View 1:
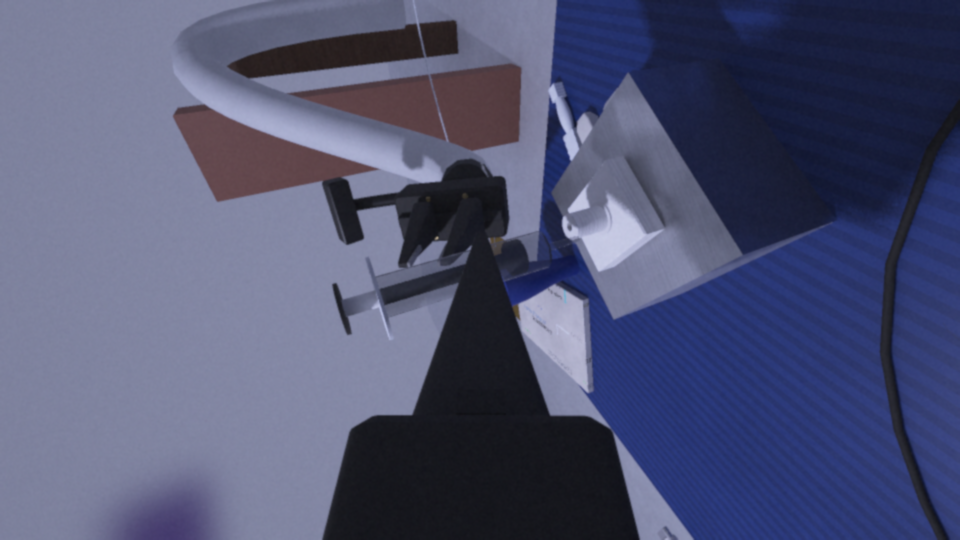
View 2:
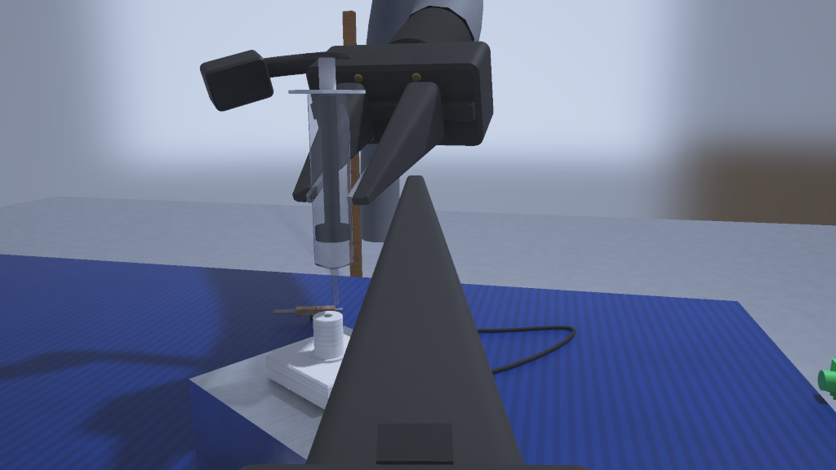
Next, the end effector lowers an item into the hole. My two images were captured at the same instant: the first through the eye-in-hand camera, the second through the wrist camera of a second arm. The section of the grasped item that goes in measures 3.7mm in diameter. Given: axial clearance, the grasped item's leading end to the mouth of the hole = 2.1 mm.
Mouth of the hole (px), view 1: (569, 227)
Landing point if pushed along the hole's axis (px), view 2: (335, 307)
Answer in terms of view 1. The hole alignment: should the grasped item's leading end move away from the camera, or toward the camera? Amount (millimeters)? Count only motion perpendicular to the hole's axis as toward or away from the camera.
Away, 8.1 mm
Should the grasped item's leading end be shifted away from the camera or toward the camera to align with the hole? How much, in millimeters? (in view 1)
Away, 8.1 mm
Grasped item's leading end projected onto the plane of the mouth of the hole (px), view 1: (581, 237)
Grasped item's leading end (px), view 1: (577, 238)
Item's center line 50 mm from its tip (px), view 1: (484, 266)
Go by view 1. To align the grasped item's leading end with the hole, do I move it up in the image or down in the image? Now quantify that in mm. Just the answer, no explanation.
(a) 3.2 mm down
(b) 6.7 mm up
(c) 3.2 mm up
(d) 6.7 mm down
b
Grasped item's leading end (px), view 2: (335, 303)
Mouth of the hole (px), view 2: (327, 315)
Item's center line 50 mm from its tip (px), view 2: (331, 199)
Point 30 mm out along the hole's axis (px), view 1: (517, 242)
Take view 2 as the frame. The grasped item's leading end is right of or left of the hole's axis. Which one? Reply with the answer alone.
Right
